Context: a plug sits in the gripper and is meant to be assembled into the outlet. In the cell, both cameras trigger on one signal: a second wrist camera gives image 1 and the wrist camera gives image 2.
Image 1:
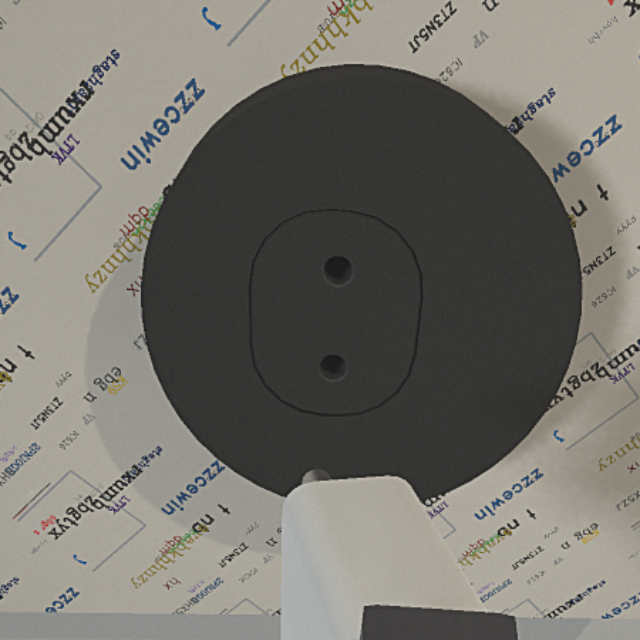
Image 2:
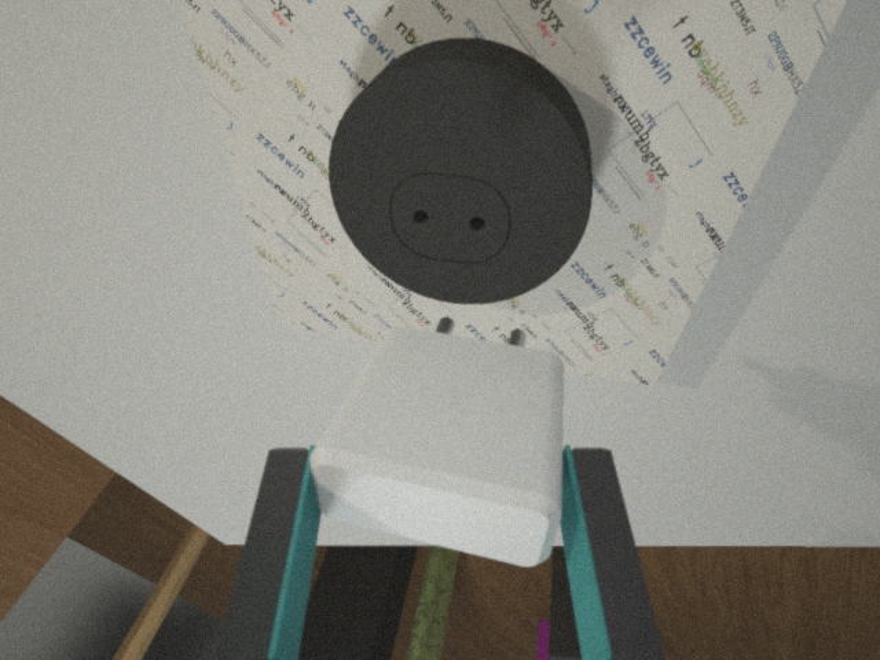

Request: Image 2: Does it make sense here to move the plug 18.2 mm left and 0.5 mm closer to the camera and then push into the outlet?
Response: No. Swing the plug's tail end 4° right and 12° farther from the camera, pivoting on its tip. Then make that move, and guide it straight in.
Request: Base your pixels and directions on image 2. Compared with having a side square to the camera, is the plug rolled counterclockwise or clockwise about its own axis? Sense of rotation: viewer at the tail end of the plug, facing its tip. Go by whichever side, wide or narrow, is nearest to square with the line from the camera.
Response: counterclockwise
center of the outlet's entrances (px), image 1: (335, 321)
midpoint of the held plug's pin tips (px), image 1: (313, 531)
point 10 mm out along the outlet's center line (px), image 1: (337, 341)
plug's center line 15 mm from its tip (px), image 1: (336, 589)
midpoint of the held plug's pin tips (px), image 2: (482, 328)
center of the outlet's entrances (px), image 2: (448, 221)
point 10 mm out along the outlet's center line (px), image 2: (442, 237)
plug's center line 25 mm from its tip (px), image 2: (465, 386)
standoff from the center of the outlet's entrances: 44.2 mm
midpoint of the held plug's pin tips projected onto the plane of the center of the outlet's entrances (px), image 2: (501, 237)
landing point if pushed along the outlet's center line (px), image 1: (311, 405)
